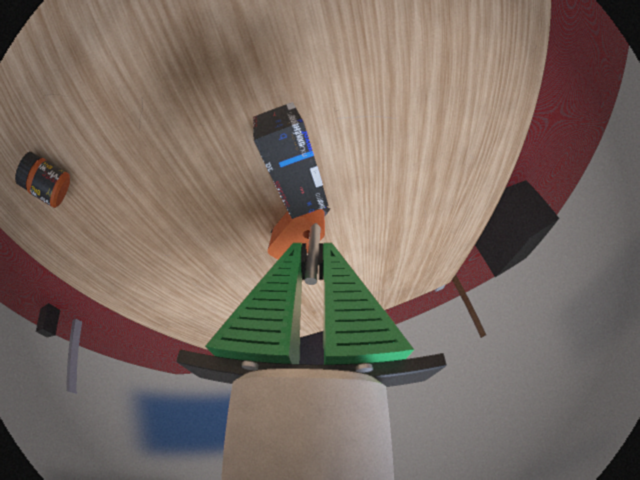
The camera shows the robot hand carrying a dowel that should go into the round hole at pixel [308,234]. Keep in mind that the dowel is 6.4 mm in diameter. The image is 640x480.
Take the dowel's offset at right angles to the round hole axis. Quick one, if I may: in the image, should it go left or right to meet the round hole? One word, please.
left
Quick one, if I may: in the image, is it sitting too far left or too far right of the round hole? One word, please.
right
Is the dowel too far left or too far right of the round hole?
right
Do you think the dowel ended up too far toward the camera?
Yes
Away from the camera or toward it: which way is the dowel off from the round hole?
toward
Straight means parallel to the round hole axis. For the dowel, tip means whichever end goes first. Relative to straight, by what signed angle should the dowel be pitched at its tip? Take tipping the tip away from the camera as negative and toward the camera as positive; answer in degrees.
-4°
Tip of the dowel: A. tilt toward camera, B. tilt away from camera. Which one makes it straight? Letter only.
B
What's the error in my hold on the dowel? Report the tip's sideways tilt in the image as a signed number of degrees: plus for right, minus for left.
2°
